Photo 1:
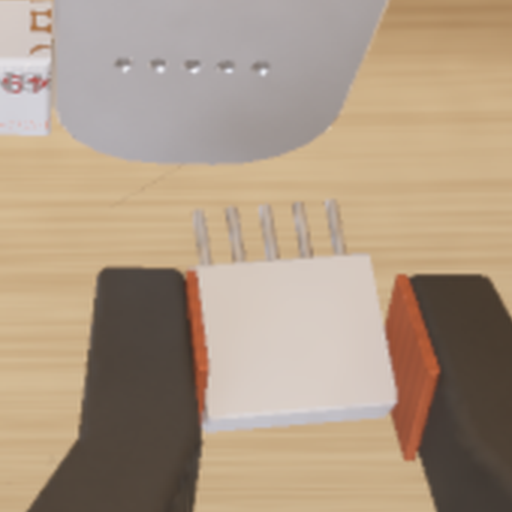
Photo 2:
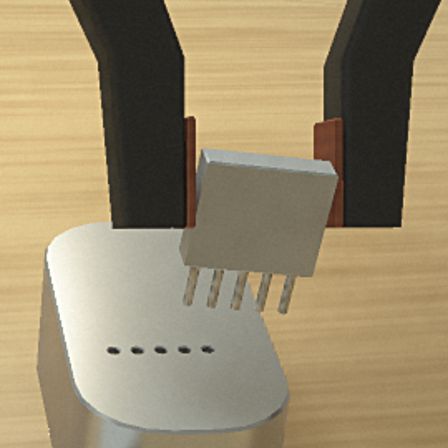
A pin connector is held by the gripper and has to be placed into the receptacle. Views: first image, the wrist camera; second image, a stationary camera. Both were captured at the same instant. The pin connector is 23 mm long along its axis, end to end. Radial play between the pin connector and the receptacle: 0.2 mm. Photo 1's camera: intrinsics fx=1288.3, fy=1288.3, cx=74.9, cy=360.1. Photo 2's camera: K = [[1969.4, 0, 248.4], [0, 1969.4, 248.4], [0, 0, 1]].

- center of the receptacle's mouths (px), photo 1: [192, 66]
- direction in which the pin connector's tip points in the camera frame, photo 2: [-0.21, 0.87, 0.45]
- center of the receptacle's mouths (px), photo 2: [161, 349]
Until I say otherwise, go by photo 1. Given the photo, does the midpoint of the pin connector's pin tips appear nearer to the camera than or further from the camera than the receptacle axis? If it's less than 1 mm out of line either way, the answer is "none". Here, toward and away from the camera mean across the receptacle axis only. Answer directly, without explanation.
further
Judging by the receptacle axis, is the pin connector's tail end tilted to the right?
yes
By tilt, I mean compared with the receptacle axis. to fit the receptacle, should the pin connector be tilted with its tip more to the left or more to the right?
right
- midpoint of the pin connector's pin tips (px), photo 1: [264, 207]
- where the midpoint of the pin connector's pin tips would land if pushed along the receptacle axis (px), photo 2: [226, 377]
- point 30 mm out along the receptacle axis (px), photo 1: [198, 341]
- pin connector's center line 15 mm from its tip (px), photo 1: [286, 340]
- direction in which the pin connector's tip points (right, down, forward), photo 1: [-0.10, -0.93, 0.35]
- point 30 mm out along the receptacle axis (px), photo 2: [180, 167]
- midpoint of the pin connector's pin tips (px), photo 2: [234, 307]
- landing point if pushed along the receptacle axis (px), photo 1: [260, 108]
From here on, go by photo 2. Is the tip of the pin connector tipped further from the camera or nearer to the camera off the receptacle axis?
nearer
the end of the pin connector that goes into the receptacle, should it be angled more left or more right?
right
